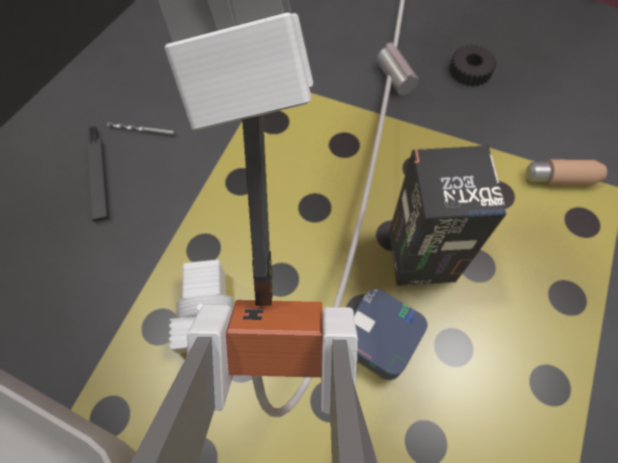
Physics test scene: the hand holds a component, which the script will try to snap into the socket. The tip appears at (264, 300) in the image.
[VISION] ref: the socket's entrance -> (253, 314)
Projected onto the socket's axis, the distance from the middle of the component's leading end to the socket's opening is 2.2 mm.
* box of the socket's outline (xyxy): [243, 309, 263, 319]
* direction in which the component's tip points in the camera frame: [0.00, 0.84, 0.54]
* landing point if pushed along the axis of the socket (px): (264, 306)
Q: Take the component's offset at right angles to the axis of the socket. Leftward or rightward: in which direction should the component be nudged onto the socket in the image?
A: Leftward
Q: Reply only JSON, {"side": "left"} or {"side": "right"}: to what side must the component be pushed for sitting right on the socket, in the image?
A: {"side": "left"}
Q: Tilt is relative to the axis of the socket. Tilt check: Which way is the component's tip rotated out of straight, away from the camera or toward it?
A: The tip is rotated 8.5° away from the camera.
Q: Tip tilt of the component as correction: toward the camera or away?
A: As correction, the tip should be tilted 8.5° toward the camera.
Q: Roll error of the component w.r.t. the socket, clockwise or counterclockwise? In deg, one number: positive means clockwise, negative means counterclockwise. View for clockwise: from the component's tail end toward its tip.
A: 0.0
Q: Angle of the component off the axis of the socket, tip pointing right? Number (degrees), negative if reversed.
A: 1.4
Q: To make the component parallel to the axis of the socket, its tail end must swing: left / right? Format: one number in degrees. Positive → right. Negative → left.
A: 1.4
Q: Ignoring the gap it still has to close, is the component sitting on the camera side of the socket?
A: No
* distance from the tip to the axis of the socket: 5.1 mm
